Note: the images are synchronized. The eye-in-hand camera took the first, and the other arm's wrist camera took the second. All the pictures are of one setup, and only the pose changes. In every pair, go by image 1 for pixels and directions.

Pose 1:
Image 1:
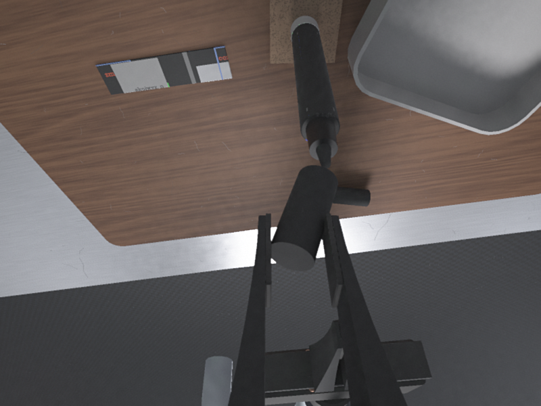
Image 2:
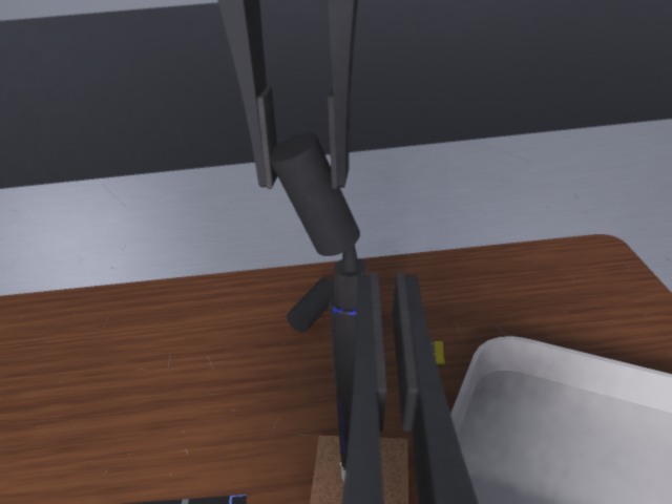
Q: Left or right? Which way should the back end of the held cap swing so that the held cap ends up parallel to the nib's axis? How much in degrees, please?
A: 19 degrees right
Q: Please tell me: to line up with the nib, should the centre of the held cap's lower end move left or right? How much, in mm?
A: 3.9 mm right

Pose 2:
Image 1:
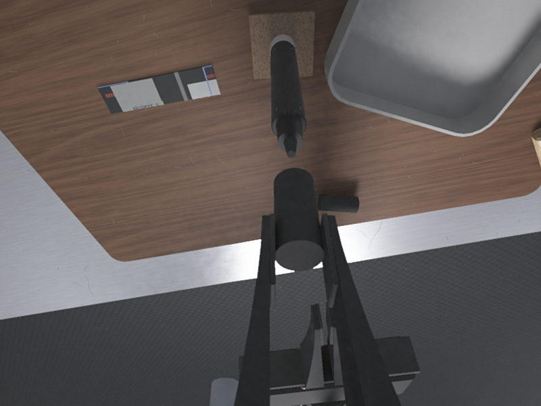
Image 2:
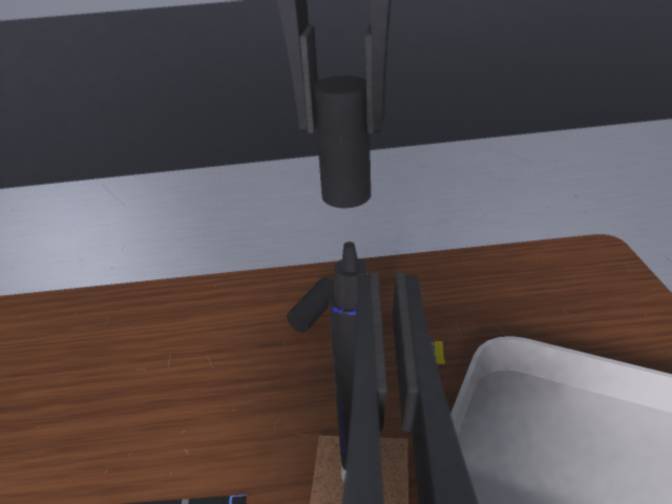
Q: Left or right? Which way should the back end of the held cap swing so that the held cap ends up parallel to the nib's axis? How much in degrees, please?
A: 0 degrees
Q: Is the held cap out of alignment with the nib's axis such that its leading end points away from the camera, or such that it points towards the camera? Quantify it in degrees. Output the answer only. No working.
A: 0 degrees
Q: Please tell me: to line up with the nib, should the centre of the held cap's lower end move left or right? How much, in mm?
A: 0.1 mm right

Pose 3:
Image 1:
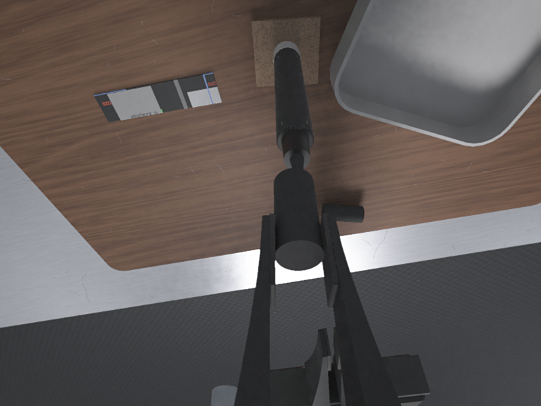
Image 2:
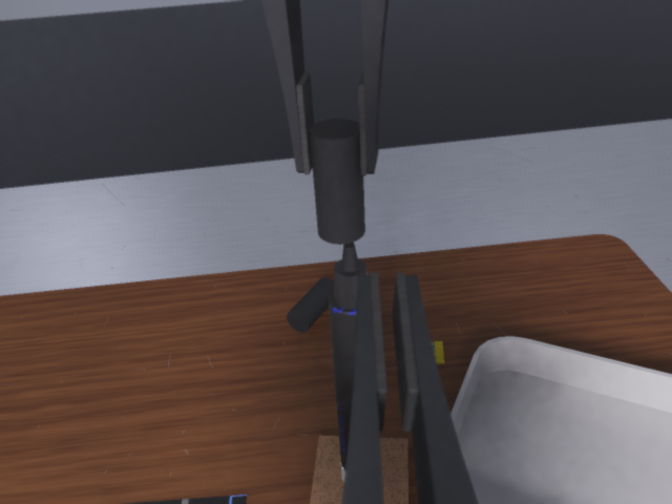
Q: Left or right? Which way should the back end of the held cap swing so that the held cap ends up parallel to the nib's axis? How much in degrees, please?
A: 0 degrees
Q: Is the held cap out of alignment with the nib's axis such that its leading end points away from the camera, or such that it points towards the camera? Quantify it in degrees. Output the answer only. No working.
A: 0 degrees
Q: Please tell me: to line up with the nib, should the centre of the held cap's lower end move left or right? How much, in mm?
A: 2.3 mm right

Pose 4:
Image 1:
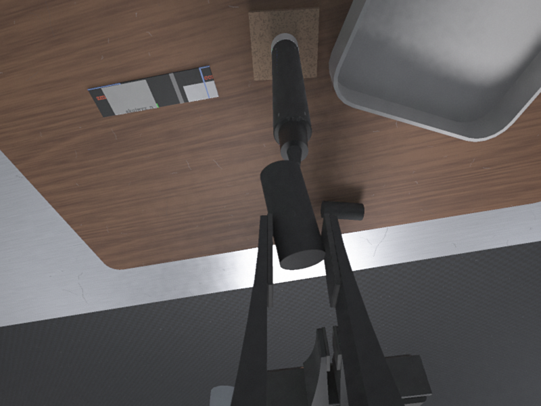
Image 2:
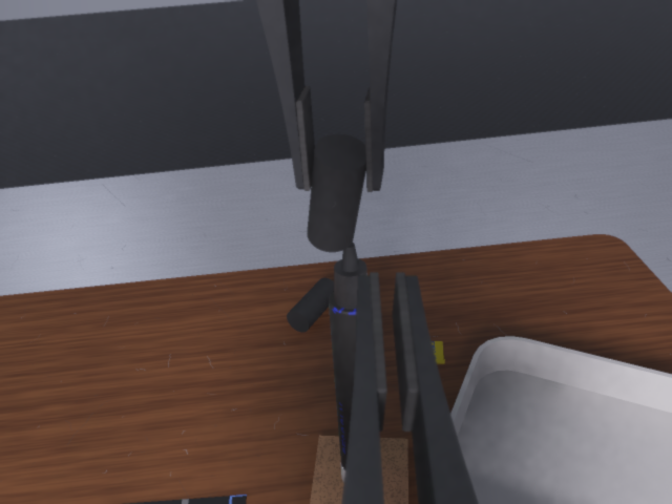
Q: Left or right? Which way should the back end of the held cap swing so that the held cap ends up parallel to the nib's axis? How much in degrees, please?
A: 9 degrees left
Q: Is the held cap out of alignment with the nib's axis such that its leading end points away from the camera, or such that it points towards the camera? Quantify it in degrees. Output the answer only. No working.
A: 16 degrees towards
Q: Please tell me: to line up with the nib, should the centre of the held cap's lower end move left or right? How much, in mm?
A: 6.2 mm right
